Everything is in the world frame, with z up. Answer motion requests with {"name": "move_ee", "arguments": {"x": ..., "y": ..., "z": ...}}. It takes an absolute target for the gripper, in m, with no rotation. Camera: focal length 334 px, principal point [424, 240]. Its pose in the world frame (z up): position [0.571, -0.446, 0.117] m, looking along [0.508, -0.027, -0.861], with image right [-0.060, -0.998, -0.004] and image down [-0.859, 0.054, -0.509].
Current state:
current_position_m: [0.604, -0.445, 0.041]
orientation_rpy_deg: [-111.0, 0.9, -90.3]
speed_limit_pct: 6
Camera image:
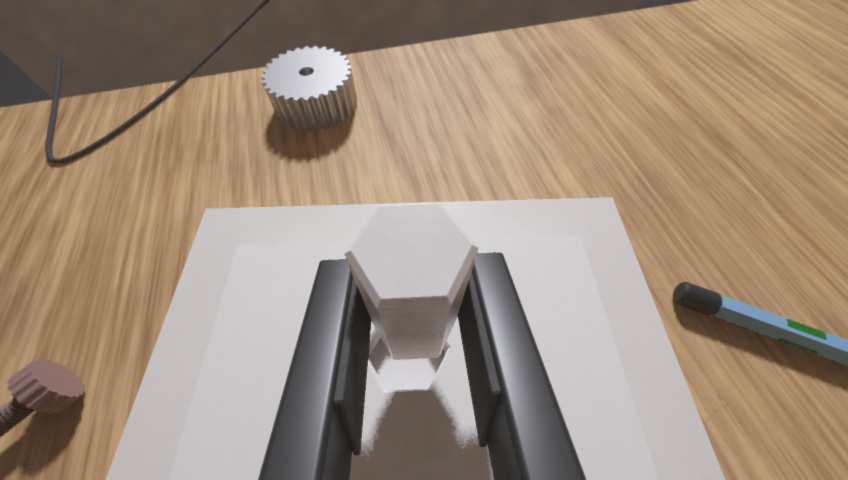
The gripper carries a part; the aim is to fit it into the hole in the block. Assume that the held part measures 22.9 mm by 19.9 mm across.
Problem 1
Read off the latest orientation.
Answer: [-111.0, 0.9, -90.3]
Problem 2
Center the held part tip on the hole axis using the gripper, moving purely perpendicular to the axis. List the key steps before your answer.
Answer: Now at [0.604, -0.445, 0.041]
Move by [-0.003, 0.003, 0.000]
x: 0.604 - 0.003 = 0.601
y: -0.445 + 0.003 = -0.442
z: 0.041 + 0.000 = 0.041
Answer: {"name": "move_ee", "arguments": {"x": 0.601, "y": -0.442, "z": 0.041}}
